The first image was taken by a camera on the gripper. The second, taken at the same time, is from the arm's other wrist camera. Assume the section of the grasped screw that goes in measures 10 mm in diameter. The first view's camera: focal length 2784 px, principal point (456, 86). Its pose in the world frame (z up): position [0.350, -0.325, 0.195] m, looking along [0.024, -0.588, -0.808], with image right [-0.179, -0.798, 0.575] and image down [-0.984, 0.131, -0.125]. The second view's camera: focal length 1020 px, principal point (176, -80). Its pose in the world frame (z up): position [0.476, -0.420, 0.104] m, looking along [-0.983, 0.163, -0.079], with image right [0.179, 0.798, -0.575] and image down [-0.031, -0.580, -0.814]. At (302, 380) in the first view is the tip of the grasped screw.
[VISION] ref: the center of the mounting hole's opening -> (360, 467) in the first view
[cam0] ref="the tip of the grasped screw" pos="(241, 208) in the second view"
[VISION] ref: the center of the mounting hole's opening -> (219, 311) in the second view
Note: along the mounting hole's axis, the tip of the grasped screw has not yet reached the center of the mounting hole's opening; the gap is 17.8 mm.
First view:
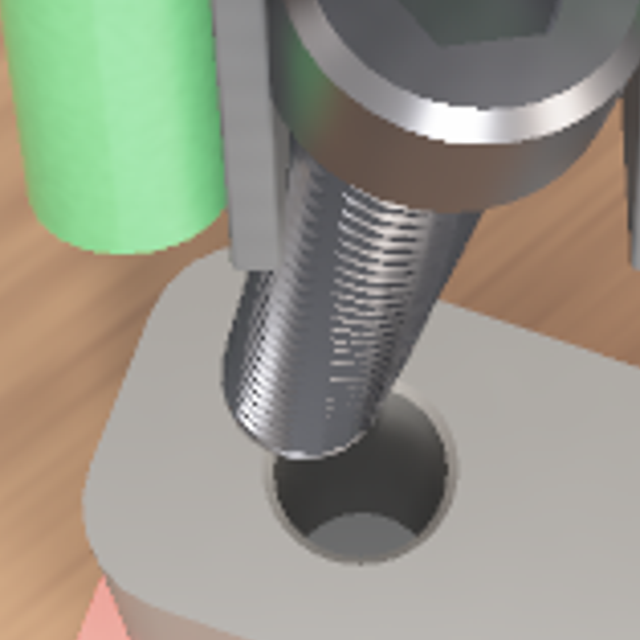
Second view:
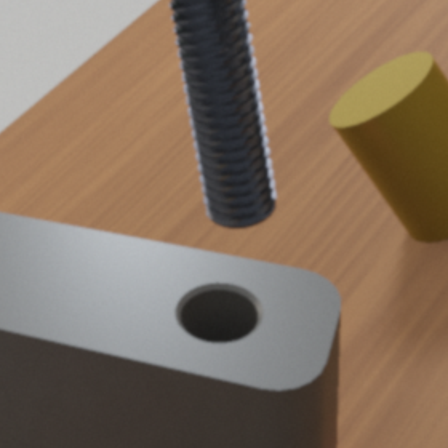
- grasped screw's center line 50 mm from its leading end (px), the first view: (432, 56)
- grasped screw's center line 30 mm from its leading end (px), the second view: (209, 11)
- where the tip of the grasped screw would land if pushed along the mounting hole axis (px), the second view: (242, 314)
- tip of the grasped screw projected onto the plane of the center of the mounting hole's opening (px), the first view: (308, 457)
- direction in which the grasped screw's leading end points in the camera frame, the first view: [-0.16, 0.37, 0.91]
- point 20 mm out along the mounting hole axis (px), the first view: (359, 381)
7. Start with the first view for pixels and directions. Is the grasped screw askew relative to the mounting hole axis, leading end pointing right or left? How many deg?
left, 7.6°
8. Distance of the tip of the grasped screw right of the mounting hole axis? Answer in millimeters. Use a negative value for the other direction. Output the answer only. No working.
-3.4
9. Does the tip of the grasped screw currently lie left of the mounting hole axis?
yes
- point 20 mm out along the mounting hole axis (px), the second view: (216, 192)
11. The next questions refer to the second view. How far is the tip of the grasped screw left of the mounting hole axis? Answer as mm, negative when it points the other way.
-3.4
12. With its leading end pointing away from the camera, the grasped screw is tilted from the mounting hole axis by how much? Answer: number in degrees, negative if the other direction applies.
+0.4
